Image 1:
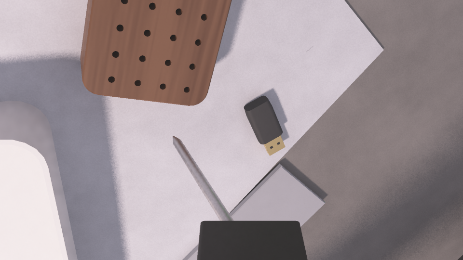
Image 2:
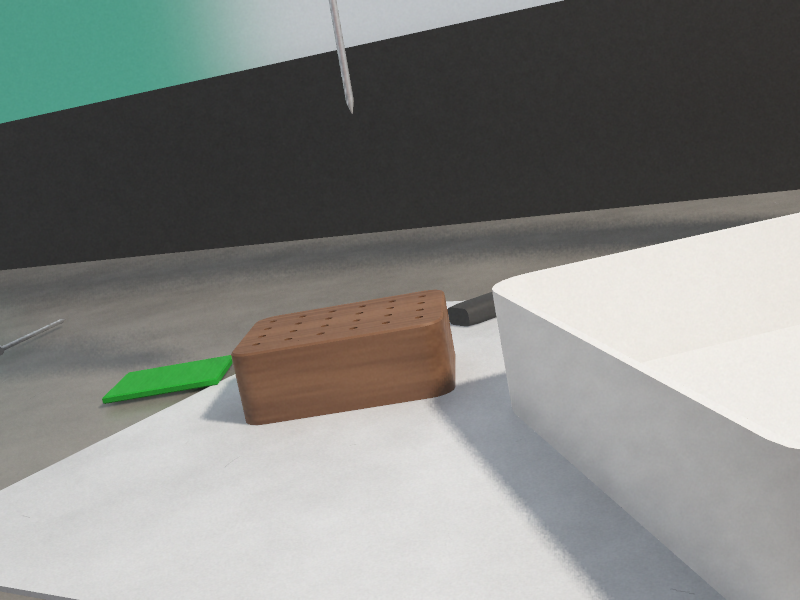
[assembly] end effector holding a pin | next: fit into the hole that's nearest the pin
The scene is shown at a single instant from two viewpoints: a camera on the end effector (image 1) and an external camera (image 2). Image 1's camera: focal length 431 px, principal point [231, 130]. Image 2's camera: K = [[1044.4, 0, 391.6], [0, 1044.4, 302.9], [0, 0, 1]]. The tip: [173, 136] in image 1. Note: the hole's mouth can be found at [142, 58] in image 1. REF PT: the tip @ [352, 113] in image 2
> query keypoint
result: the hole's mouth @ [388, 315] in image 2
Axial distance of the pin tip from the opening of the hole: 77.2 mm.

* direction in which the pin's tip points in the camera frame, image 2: [0.17, 0.98, 0.10]
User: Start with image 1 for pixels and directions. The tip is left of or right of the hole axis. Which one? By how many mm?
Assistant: 1.9 mm left
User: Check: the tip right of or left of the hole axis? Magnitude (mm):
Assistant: 1.9 mm left
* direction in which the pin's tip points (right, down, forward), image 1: [-0.41, -0.47, 0.78]
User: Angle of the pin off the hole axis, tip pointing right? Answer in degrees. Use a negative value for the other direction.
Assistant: -4
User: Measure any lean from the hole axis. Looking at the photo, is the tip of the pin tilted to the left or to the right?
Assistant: To the left.
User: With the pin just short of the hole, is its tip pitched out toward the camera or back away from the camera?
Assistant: Out toward the camera
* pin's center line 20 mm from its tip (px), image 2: [342, 58]
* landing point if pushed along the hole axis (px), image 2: [390, 315]
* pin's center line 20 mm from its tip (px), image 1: [194, 169]
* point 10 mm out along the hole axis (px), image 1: [145, 65]
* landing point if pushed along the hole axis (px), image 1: [138, 60]
